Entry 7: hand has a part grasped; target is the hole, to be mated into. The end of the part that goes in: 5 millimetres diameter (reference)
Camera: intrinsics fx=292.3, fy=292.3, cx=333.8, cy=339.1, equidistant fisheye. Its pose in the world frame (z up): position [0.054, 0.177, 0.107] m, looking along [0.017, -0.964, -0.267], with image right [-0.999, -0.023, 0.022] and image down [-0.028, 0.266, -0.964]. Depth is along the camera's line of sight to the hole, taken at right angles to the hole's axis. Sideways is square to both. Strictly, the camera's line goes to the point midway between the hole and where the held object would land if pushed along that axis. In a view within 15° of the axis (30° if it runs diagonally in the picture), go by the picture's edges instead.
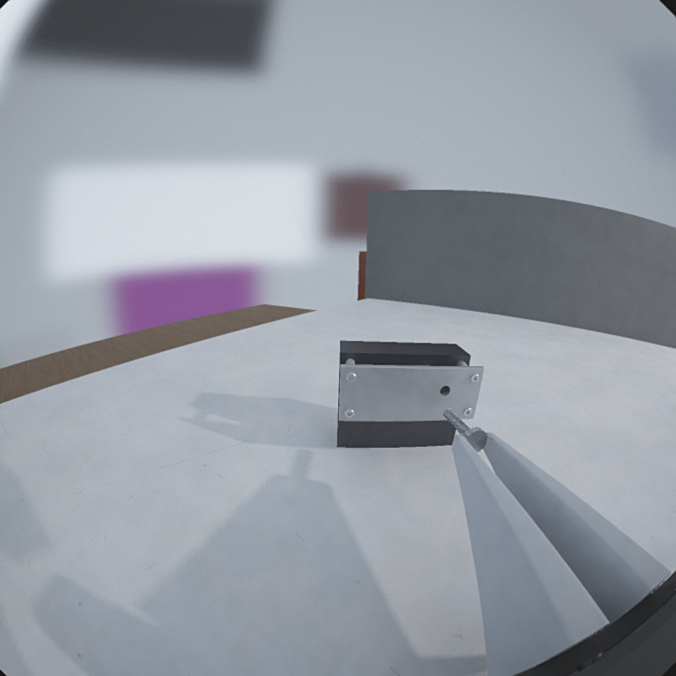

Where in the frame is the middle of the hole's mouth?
x=445, y=390

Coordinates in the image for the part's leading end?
x=447, y=412

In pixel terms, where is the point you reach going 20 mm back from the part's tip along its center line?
x=464, y=430

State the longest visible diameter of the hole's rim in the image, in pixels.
11

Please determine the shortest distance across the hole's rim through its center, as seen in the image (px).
9

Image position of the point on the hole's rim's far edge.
x=447, y=394

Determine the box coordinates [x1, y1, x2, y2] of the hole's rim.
[440, 385, 450, 395]

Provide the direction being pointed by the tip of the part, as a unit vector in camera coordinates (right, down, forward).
[-0.05, -0.18, 0.98]

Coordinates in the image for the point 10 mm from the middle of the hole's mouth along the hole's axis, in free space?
x=451, y=399

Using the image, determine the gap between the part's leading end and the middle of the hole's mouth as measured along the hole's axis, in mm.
8

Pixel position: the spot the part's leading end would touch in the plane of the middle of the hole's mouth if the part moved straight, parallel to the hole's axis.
x=442, y=405

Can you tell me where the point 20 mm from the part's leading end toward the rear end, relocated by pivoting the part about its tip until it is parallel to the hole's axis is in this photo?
x=460, y=433

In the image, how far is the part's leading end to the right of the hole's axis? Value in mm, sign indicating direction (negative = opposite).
-6

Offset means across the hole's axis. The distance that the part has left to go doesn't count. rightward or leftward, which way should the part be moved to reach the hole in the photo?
rightward

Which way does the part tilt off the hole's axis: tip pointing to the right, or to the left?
Left

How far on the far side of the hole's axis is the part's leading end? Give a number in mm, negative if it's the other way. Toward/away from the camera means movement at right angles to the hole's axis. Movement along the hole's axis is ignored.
+7

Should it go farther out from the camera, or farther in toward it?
Farther in toward the camera, 7 mm.

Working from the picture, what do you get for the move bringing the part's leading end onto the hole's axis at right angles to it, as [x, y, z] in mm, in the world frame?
[0.1, 0.0, 8.9]

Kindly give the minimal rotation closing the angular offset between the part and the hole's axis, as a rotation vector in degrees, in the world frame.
[-5, 0, -4]

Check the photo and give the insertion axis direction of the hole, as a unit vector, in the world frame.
[0.00, -1.00, 0.00]
